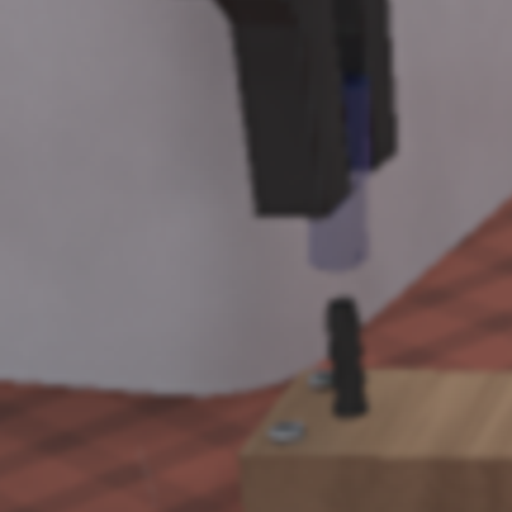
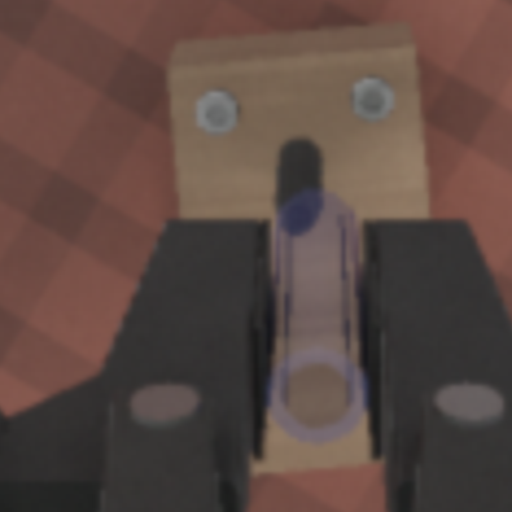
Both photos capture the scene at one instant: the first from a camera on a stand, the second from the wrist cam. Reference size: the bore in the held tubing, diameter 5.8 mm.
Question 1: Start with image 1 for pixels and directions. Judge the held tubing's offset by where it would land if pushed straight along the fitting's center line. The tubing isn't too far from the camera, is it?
Yes, it is.
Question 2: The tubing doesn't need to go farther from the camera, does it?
No, it doesn't.
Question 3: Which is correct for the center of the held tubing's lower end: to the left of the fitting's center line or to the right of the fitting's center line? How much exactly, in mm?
0 mm
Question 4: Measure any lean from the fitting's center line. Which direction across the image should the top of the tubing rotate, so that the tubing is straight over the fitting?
Left
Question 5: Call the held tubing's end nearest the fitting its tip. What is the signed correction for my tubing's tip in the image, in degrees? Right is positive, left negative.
6.2°
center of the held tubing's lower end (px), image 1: [336, 261]
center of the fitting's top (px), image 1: [341, 302]
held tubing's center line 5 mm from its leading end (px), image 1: [337, 228]
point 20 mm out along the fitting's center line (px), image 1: [328, 168]
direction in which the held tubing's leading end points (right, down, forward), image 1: [-0.05, 0.98, 0.21]
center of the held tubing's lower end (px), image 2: [316, 227]
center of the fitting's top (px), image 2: [297, 215]
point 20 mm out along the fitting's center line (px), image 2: [295, 301]
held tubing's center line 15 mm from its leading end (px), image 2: [316, 312]
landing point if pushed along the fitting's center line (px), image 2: [316, 207]
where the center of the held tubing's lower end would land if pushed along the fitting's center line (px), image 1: [340, 296]
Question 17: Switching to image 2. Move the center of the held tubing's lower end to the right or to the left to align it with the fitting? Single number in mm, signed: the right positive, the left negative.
-2
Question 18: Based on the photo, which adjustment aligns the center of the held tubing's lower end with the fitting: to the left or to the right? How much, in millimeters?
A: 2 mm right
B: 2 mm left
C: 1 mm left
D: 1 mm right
B
